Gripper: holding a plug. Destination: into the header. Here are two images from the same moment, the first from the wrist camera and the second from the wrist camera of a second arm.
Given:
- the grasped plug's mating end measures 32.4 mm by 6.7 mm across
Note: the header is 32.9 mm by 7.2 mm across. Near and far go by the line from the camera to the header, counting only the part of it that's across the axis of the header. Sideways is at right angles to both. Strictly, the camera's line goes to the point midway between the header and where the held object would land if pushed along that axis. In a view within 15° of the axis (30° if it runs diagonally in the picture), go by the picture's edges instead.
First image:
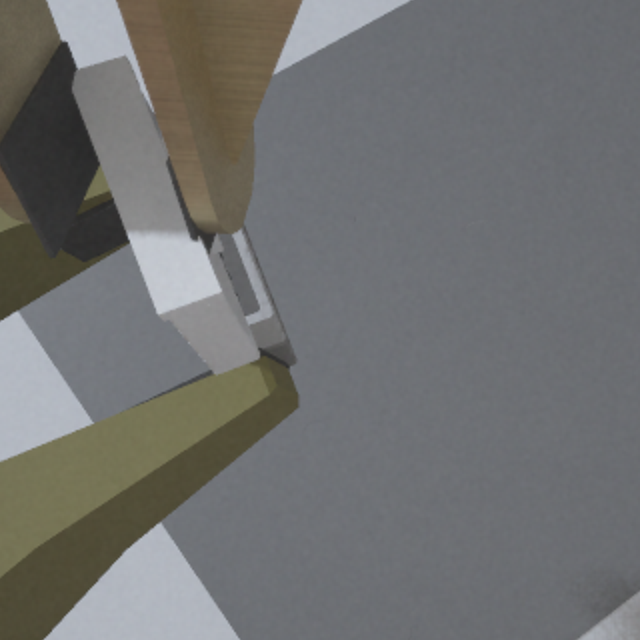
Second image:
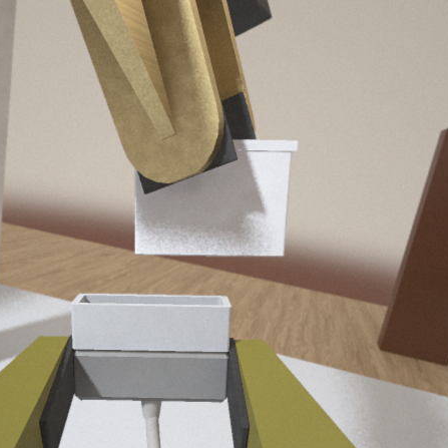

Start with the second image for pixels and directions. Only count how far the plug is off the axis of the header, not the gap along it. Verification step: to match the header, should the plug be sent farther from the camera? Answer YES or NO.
YES
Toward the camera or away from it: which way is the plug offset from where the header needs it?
Toward
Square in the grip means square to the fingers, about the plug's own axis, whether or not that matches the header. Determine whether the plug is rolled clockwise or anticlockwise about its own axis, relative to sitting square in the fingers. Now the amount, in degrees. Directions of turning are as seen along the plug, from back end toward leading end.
Anticlockwise, 26°
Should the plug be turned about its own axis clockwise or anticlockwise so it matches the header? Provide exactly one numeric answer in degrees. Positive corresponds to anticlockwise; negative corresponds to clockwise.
-1
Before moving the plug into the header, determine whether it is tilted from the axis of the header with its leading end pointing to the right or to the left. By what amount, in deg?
0°
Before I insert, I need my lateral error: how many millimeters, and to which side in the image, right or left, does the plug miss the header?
12.7 mm, right
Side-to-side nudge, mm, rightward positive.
-12.7 mm
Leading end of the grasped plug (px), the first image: [199, 269]
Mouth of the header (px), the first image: [205, 230]
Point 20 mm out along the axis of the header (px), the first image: [165, 159]
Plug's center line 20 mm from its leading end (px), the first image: [152, 196]
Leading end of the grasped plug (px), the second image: [208, 253]
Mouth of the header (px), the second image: [152, 300]
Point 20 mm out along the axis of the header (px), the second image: [152, 212]
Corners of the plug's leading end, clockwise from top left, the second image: [136, 250], [277, 252], [284, 257], [134, 255]
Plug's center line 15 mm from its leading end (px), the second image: [211, 184]
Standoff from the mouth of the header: 11.4 mm
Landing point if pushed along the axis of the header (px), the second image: [206, 302]
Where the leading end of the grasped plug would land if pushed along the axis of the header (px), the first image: [220, 301]
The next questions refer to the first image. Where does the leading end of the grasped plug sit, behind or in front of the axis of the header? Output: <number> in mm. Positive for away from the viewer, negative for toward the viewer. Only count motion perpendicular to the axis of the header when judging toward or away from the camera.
-12.2
